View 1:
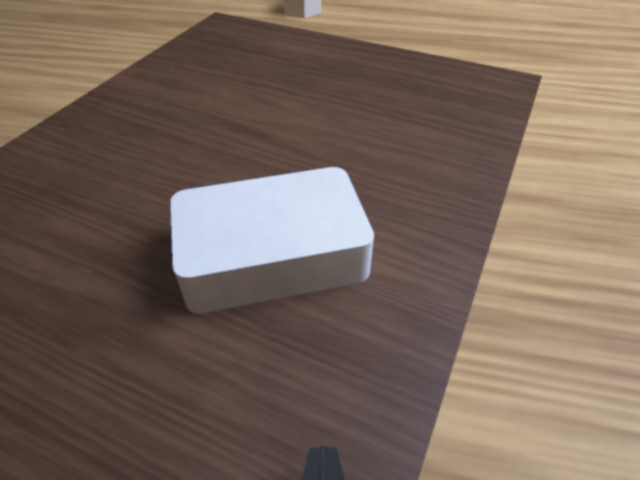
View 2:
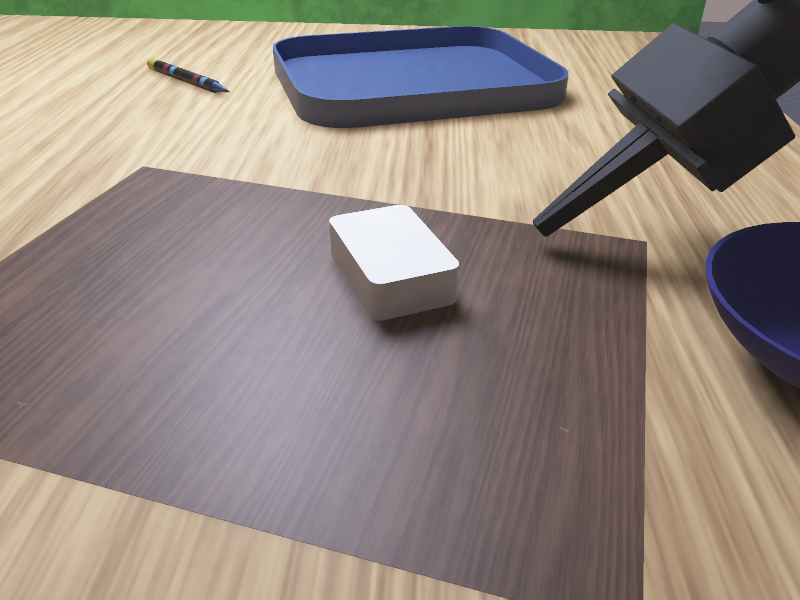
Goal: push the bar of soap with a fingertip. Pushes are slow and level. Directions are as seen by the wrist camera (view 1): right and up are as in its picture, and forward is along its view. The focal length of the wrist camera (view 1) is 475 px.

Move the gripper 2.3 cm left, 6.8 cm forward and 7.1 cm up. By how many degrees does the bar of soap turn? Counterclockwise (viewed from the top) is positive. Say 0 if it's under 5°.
0

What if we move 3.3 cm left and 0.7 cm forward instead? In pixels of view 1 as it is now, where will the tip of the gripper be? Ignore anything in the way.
(222, 453)

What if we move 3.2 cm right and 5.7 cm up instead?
(422, 284)
